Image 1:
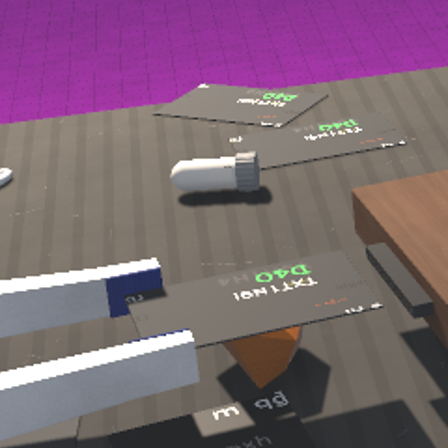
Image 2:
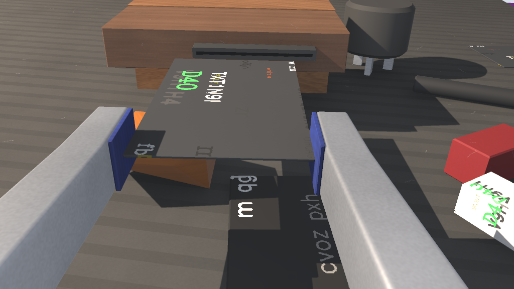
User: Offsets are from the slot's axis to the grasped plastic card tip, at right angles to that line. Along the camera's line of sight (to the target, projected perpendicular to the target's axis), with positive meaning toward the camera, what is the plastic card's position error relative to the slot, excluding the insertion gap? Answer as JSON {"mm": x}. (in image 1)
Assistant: {"mm": -8.4}
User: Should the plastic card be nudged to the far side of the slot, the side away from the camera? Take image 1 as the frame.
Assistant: No
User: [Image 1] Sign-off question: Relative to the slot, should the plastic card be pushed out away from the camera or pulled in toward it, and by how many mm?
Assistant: In toward the camera, 8.4 mm
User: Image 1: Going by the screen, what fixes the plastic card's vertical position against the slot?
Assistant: Bring it lower
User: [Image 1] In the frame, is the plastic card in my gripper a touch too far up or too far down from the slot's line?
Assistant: up
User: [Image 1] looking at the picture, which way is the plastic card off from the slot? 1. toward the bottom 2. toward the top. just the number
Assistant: 2
